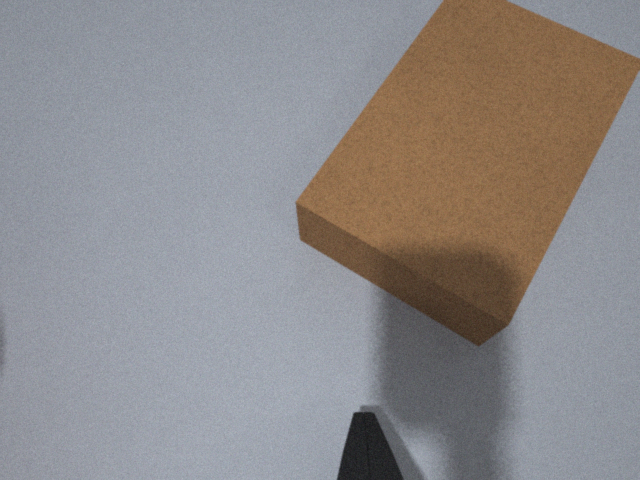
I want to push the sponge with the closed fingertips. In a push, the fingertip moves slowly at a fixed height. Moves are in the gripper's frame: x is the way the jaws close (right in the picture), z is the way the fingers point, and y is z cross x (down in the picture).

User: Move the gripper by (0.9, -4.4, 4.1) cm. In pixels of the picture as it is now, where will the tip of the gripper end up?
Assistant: (389, 218)

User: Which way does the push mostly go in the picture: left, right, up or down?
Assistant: up

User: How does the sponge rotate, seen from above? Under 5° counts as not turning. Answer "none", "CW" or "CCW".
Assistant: CW

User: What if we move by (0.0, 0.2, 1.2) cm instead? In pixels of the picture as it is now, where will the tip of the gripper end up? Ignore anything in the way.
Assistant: (360, 400)

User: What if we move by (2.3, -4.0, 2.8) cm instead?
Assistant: (442, 245)

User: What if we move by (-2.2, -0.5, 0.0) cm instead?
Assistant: (280, 406)

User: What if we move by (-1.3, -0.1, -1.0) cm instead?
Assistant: (312, 448)

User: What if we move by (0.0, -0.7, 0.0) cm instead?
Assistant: (363, 400)
